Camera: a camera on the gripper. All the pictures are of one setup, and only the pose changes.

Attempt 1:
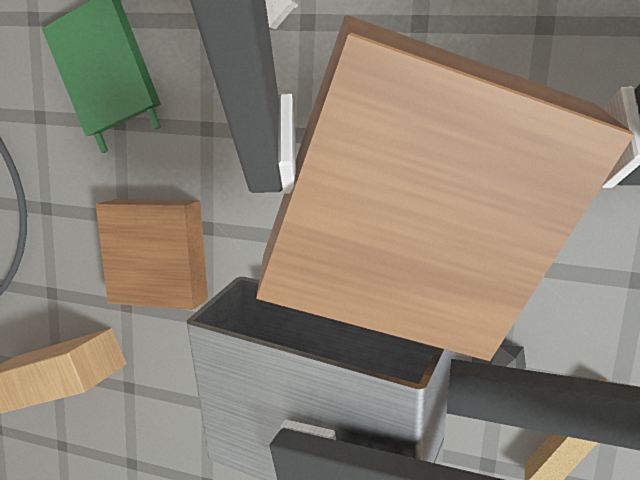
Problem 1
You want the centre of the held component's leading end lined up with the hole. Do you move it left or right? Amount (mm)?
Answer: Left, 13.9 mm
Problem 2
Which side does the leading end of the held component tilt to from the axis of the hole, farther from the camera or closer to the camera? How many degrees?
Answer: Farther, 3°
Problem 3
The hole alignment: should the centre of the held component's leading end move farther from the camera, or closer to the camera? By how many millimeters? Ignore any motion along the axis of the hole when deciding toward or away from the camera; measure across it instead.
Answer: Farther, 8.2 mm
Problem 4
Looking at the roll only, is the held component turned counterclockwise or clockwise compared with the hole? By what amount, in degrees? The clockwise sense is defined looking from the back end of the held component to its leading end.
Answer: Counterclockwise, 26°
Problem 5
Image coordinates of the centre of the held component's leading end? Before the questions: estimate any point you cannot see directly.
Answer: [373, 308]
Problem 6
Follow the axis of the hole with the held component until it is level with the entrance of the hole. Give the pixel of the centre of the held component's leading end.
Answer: [373, 343]

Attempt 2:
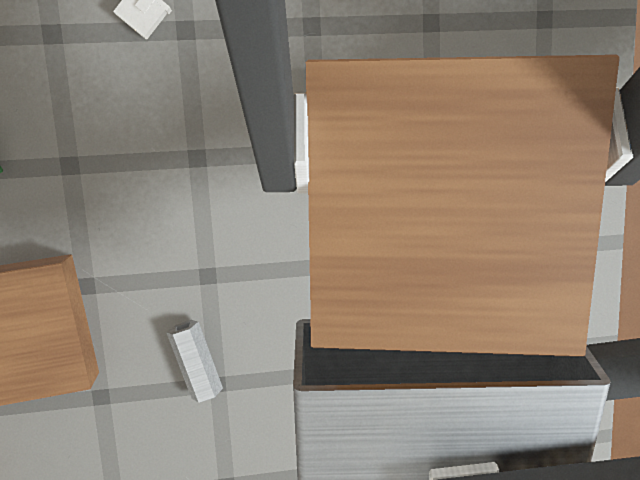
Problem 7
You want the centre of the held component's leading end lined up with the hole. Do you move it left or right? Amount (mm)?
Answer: Right, 0.2 mm
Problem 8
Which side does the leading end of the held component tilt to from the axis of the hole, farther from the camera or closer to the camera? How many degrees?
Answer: Closer, 10°
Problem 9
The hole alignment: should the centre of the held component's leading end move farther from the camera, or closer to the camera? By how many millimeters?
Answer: Closer, 0.9 mm
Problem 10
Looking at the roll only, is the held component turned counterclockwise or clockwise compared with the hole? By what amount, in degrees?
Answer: Clockwise, 6°
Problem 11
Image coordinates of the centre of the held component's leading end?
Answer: [440, 334]
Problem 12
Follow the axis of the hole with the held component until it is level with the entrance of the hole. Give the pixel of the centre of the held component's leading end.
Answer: [439, 346]

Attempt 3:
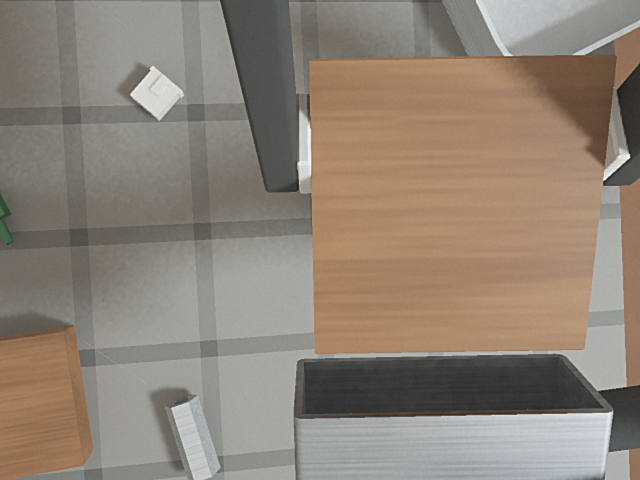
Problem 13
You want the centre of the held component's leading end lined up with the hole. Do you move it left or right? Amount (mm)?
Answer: Right, 0.5 mm
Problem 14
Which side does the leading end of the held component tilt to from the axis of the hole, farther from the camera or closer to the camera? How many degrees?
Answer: 0°
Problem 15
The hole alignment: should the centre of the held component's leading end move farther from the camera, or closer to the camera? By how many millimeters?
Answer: Closer, 2.2 mm
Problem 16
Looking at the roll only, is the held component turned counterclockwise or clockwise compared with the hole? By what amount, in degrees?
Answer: 0°
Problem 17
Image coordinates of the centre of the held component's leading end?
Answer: [441, 335]
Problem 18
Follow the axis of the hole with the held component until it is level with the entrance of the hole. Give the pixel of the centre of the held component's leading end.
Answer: [439, 378]
